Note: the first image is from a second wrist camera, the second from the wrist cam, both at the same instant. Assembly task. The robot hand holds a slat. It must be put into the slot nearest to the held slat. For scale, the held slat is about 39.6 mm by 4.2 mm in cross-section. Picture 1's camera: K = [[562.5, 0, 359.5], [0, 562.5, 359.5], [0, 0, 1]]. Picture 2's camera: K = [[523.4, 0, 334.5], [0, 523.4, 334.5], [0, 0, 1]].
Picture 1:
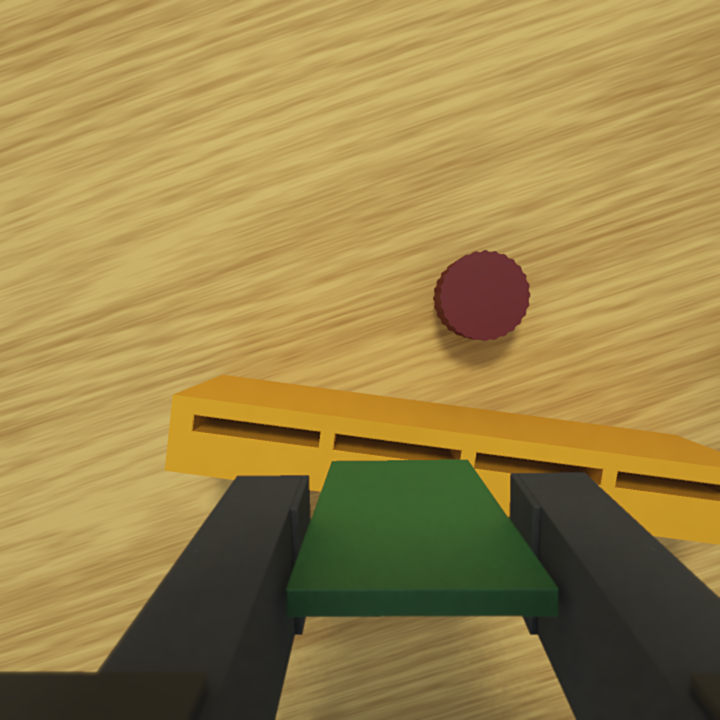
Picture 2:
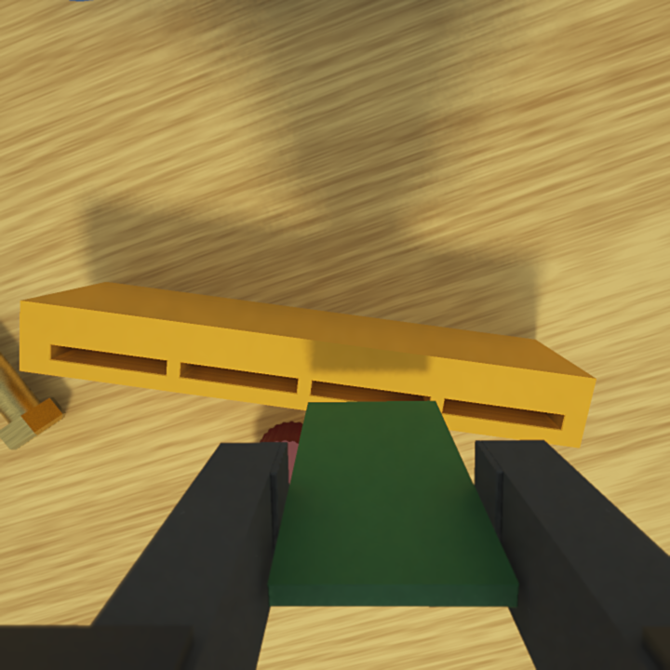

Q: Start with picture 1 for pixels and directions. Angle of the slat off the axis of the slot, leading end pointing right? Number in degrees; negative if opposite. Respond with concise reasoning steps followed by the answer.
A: Leading end at (399, 467)
50 mm back along its center line: (409, 526)
If it were straight, that would be at (413, 532)
The difference has a component of 4.6 px left
At about 4.93 px/mm, that's 4.6 / 4.93 = 0.9 mm
Its tail end leans asin(0.9 / 50) = 1° that way, so its leading end points right
Answer: 1
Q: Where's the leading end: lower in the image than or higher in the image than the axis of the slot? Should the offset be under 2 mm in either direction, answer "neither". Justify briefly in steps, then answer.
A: Leading end at (399, 467), slot at (397, 450)
Gap along the axis ≈ 15.2 mm
Pushed straight in, it lands at (396, 454)
Its miss has a component of 3.9 px down in the image
Scale that way ≈ 3.09 px/mm
Offset = 3.9 / 3.09 = 1.3 mm
Answer: neither
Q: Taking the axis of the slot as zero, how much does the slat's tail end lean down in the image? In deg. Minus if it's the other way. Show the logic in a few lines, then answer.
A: Leading end at (399, 467)
50 mm back along its center line: (409, 526)
If it were straight, that would be at (413, 532)
The difference has a component of 6.3 px up in the image
At about 4.79 px/mm, that's 6.3 / 4.79 = 1.3 mm
Its tail end leans asin(1.3 / 50) = 1° that way, so its leading end points down in the image
Answer: -1
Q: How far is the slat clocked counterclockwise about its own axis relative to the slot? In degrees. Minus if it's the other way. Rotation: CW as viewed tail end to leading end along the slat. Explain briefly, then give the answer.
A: Across its leading end, its midline runs from (331, 467) to (467, 466)
Matched to the slot, that would run from (332, 457) to (467, 476)
So it's rolled about 9° counterclockwise
Answer: 9
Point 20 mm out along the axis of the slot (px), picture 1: (401, 467)
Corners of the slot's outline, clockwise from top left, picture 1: (335, 433), (461, 450), (459, 466), (333, 450)
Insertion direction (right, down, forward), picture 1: [0.01, -0.08, 1.00]
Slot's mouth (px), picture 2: (370, 396)
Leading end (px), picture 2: (371, 407)
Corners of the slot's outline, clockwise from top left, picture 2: (311, 380), (430, 396), (428, 411), (310, 395)
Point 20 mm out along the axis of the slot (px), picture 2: (371, 416)
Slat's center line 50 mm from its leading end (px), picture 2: (380, 490)
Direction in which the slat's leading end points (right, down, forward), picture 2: [0.03, -0.23, 0.97]
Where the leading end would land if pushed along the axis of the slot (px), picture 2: (370, 392)
